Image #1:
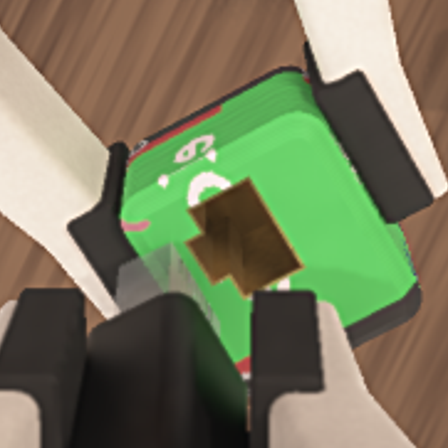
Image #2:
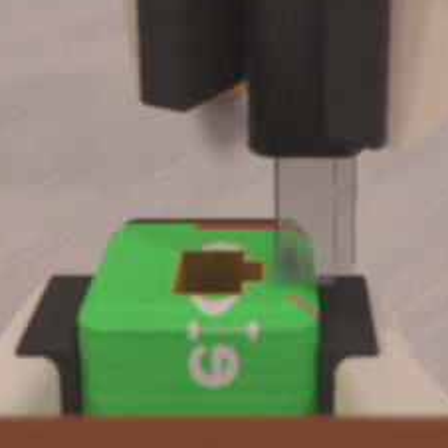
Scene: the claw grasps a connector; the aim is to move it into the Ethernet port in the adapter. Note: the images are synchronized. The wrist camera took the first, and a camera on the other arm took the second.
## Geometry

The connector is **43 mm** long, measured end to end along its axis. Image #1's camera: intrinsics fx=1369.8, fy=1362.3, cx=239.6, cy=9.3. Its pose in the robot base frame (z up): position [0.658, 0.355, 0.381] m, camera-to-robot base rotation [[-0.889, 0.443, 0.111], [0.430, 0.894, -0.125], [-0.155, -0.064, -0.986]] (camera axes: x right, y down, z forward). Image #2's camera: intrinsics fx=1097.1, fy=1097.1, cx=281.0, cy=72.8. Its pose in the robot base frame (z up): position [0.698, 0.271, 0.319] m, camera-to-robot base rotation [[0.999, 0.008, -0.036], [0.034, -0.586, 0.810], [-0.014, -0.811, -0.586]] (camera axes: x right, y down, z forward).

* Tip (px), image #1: (170, 293)
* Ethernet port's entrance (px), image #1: (246, 238)
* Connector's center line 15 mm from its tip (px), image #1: (166, 365)
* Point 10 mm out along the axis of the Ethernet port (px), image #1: (249, 281)
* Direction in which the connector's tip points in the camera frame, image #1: [-0.03, -0.29, 0.96]
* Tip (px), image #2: (305, 265)
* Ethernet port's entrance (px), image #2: (210, 272)
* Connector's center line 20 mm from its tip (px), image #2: (306, 96)
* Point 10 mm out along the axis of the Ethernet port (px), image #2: (209, 188)
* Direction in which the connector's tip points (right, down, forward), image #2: [0.00, 0.98, 0.22]
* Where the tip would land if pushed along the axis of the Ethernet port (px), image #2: (305, 266)
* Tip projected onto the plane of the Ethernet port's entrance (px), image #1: (170, 293)

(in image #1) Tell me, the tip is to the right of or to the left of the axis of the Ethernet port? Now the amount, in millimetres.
9 mm left

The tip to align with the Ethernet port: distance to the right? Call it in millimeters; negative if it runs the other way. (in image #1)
9

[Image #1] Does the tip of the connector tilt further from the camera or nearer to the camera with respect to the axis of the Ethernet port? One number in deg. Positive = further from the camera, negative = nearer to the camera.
0

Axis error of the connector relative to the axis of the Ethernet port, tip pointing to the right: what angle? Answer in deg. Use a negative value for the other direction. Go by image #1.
0

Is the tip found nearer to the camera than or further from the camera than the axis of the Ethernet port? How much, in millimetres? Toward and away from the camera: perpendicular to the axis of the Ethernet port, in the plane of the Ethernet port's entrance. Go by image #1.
7 mm further

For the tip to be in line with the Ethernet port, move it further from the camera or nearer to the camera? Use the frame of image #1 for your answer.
Nearer

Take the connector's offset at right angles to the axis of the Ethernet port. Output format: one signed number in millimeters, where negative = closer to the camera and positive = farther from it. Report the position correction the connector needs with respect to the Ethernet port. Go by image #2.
-1
